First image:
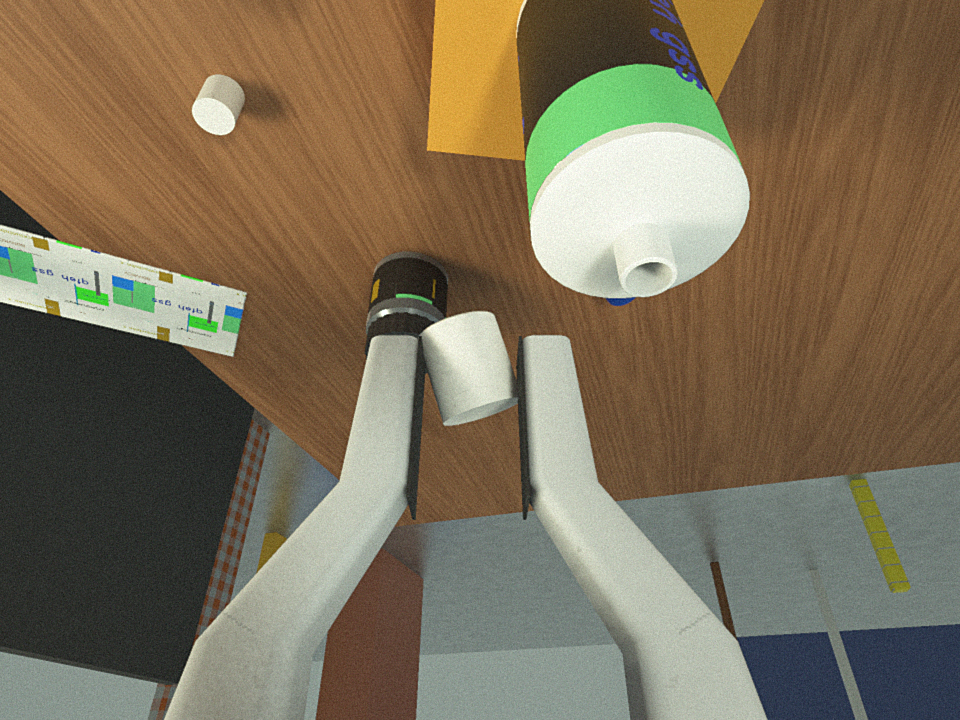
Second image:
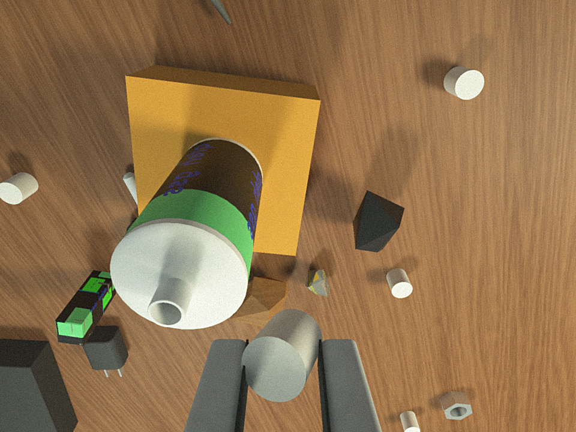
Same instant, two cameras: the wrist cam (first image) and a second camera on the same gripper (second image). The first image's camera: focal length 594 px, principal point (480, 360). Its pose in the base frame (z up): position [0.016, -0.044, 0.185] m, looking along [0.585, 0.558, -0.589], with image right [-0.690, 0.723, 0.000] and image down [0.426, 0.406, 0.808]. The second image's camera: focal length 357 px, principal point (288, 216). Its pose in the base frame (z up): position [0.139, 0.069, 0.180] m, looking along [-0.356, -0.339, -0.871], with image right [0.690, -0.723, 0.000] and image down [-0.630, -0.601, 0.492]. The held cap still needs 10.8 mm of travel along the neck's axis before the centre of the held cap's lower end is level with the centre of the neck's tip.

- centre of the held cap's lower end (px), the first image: (456, 327)
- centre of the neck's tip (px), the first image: (648, 278)
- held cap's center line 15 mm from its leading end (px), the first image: (479, 399)
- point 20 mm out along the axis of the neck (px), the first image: (667, 358)
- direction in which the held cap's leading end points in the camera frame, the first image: [-0.31, -0.92, 0.23]
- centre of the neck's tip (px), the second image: (166, 314)
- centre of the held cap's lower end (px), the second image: (294, 336)
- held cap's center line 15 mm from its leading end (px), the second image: (276, 364)
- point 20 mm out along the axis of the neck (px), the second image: (142, 371)
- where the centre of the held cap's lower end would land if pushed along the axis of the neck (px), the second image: (294, 307)
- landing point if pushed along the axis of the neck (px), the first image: (457, 287)
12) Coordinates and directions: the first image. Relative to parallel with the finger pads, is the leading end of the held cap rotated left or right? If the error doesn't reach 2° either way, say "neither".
left
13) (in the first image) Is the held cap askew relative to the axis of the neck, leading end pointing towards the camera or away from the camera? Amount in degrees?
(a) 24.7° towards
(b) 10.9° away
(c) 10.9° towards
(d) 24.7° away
a
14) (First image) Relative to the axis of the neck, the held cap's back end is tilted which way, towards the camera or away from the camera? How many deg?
away, 24.7°
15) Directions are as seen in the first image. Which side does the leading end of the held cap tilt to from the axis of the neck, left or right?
left
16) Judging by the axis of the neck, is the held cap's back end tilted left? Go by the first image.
no
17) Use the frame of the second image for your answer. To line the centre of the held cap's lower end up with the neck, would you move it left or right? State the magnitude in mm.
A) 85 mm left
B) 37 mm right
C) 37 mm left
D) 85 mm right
C
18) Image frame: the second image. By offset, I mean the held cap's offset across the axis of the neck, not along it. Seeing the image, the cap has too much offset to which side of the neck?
The right
